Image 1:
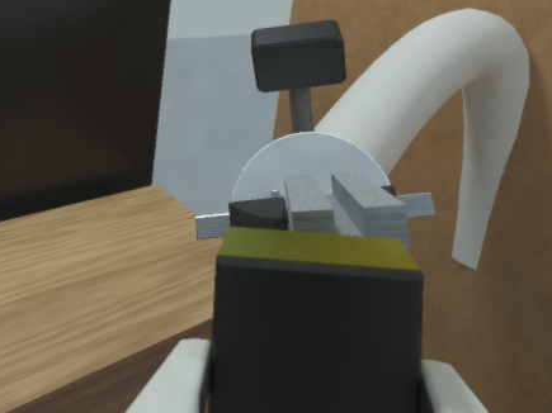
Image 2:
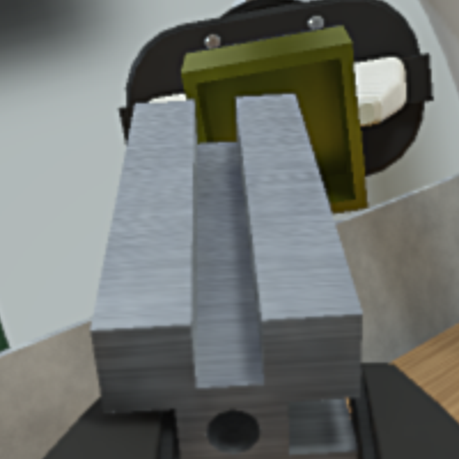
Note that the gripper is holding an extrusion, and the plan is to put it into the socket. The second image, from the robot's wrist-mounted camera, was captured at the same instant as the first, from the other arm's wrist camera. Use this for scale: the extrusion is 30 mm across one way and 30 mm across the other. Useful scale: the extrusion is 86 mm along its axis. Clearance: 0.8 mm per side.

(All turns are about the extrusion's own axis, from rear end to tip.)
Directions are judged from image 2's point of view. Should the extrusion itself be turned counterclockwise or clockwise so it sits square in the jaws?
Clockwise

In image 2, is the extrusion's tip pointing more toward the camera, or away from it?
Away

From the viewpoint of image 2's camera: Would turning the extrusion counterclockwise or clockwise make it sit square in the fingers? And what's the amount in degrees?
Clockwise, 2.8 degrees

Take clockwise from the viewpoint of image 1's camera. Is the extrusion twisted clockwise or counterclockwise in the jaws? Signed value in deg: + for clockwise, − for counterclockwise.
2.8
